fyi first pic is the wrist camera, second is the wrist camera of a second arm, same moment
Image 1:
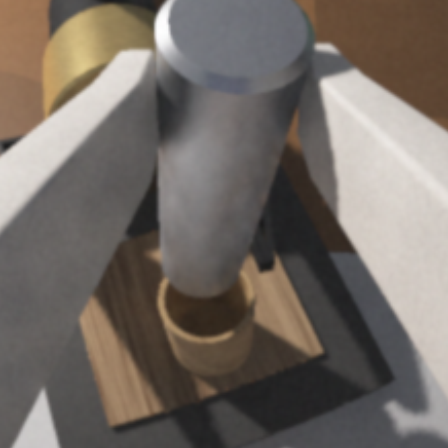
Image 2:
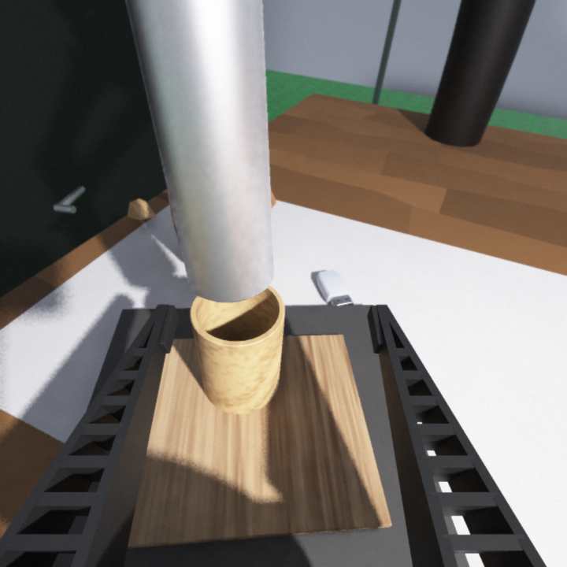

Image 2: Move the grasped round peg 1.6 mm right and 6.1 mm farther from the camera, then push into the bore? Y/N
No. Tilt the grasped round peg's rear end 3° right and 8° closer to the camera, pivoting on its tip. Then make that move, and push it straight in.
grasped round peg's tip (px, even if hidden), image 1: [201, 260]
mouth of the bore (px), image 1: [206, 297]
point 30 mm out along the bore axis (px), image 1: [202, 265]
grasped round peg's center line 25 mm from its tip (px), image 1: [205, 234]
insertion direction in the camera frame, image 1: [0.04, 0.68, 0.74]
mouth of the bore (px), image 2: [238, 308]
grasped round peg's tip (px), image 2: [232, 280]
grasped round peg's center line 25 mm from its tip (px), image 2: [223, 214]
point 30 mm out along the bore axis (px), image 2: [235, 249]
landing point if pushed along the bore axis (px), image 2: [234, 319]
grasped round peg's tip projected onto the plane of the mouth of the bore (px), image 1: [204, 283]
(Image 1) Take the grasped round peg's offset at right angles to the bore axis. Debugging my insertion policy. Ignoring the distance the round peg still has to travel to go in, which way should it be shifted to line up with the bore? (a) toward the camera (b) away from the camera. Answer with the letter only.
a
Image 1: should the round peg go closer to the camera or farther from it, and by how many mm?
closer to the camera, 6.3 mm
